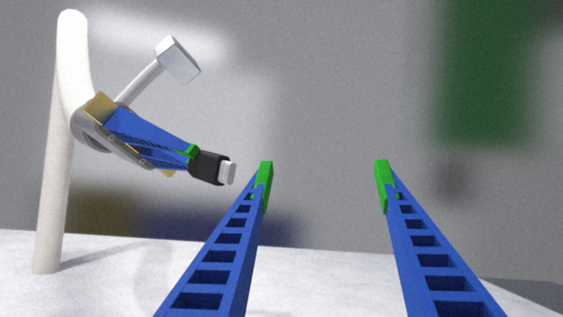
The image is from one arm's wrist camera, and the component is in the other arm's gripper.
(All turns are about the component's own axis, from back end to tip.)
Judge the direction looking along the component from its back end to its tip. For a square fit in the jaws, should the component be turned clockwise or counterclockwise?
counterclockwise
